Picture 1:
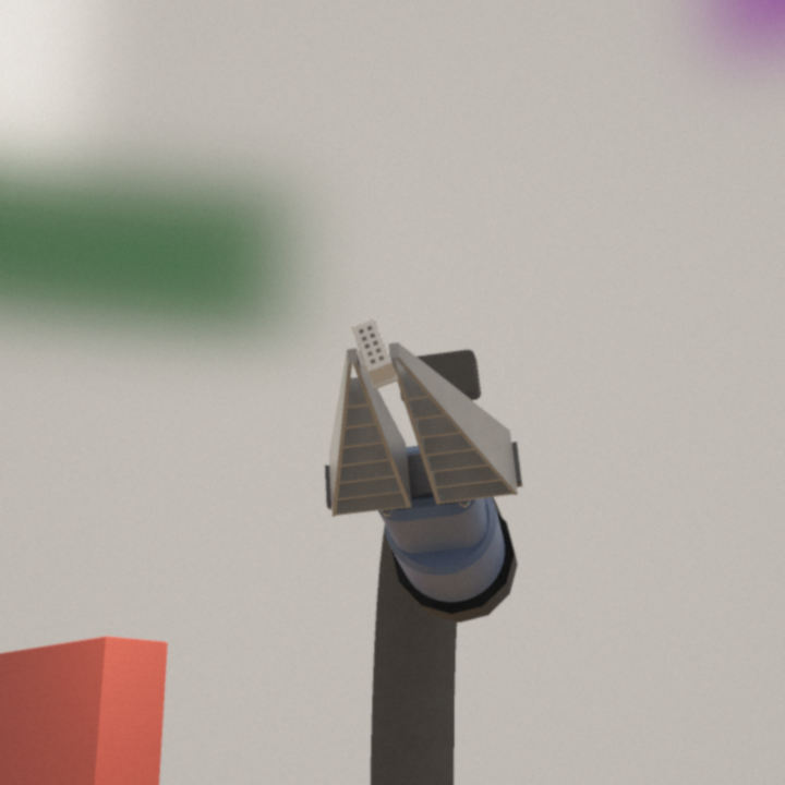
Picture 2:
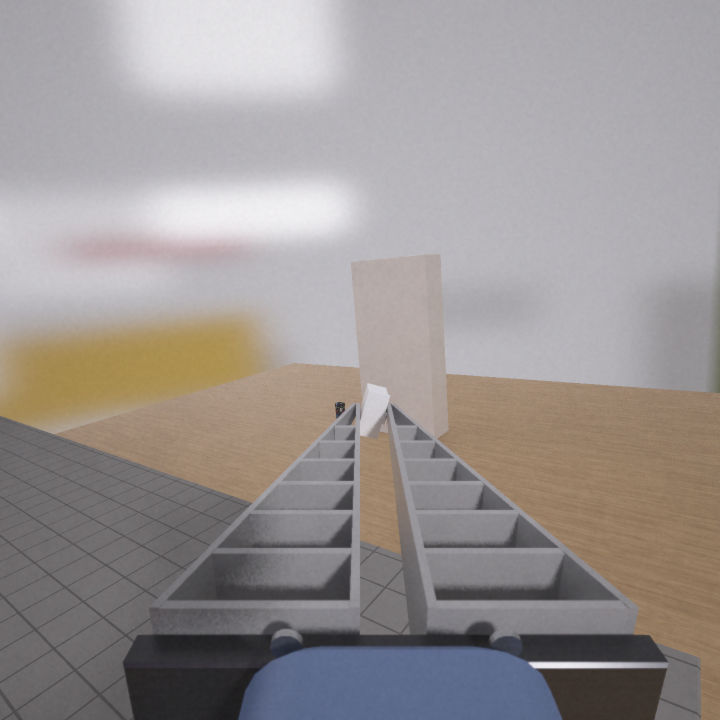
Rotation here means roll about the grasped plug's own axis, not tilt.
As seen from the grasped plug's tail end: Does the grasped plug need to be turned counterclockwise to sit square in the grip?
yes
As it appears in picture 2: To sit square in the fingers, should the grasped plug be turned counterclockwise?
yes
